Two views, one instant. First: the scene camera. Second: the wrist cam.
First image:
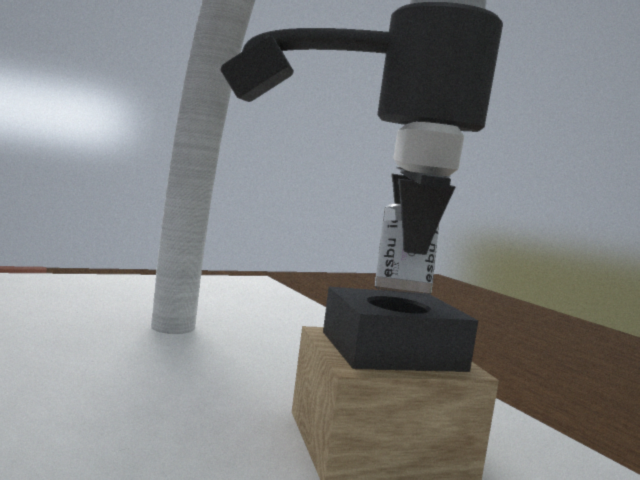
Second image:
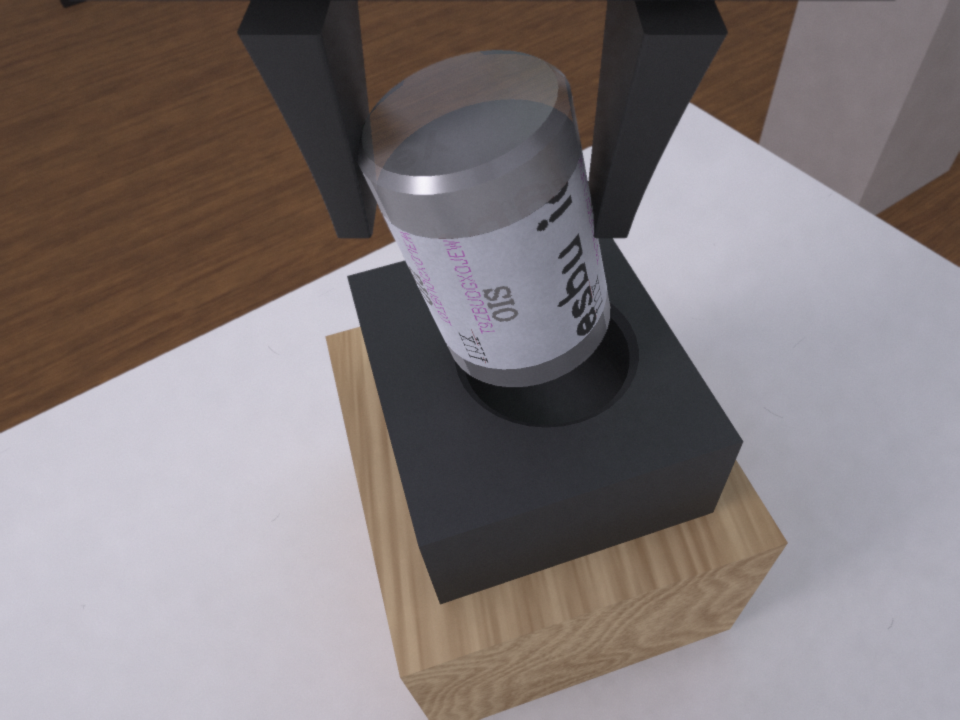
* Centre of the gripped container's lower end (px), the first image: (402, 292)
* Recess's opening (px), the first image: (398, 304)
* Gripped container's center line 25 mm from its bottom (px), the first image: (406, 256)
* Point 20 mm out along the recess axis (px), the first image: (402, 276)
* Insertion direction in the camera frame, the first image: [-0.12, 0.99, 0.12]
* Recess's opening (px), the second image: (545, 349)
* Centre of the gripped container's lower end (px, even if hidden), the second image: (528, 323)
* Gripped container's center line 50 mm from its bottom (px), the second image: (472, 153)
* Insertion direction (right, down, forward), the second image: [0.08, 0.61, 0.79]
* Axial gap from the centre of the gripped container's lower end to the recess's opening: 8 mm
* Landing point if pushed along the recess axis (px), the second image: (528, 344)
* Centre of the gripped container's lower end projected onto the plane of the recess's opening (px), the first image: (400, 303)
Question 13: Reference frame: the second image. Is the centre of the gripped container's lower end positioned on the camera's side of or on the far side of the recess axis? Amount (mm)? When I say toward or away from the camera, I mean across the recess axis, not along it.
Far side, 2 mm
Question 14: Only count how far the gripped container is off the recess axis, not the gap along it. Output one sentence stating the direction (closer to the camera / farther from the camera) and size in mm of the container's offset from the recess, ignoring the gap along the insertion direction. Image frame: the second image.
The container is 2 mm farther from the camera.
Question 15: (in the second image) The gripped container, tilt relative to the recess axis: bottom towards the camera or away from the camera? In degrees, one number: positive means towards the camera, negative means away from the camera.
-1
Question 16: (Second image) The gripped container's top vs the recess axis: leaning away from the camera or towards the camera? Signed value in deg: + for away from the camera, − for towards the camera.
-1
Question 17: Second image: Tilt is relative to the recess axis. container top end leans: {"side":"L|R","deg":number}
{"side":"L","deg":11}
